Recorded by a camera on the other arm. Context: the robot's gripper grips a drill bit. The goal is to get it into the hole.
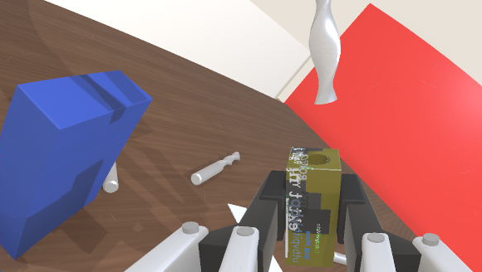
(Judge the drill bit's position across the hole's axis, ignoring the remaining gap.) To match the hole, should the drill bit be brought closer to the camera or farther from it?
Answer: Closer

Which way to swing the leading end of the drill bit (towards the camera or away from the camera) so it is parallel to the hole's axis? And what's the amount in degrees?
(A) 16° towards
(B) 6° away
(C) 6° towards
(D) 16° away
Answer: C

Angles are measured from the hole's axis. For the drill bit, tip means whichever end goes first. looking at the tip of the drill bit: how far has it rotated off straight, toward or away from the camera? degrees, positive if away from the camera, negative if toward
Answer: +6°

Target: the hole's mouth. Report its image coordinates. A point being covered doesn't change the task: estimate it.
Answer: (314, 159)

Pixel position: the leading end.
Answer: (326, 101)

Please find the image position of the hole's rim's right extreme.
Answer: (330, 159)

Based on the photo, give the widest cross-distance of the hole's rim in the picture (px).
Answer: 31 px

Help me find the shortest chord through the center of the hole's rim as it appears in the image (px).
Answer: 11 px

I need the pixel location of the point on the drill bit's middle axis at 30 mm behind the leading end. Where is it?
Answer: (323, 18)

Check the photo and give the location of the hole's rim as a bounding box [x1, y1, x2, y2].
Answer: [299, 153, 330, 164]

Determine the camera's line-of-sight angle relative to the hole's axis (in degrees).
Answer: 69°

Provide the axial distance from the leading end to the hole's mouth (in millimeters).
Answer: 21.0 mm

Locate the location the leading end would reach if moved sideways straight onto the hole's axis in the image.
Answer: (317, 103)

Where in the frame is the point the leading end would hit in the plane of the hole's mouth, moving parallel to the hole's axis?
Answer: (323, 155)
